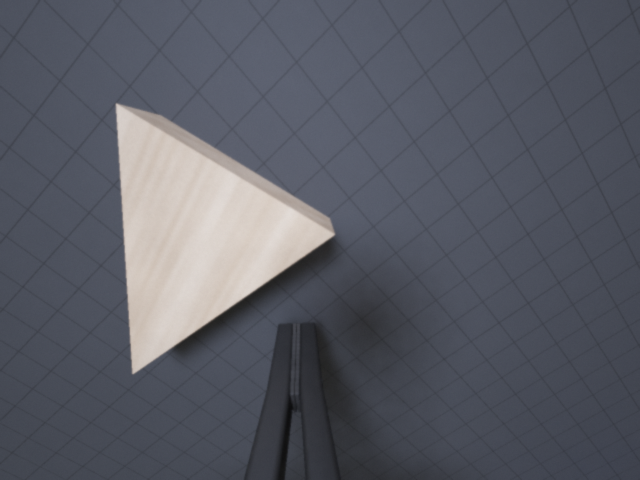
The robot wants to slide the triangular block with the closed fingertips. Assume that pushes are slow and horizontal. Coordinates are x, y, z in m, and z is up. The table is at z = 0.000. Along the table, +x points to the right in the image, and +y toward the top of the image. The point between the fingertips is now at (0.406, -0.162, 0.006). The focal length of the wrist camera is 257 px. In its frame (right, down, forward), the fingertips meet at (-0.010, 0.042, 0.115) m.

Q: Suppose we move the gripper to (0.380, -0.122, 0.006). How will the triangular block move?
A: It slides along with almost no turn.

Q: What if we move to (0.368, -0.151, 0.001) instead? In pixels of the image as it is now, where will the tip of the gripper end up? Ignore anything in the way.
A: (212, 307)

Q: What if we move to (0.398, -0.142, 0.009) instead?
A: (275, 298)

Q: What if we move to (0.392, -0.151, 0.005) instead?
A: (264, 311)
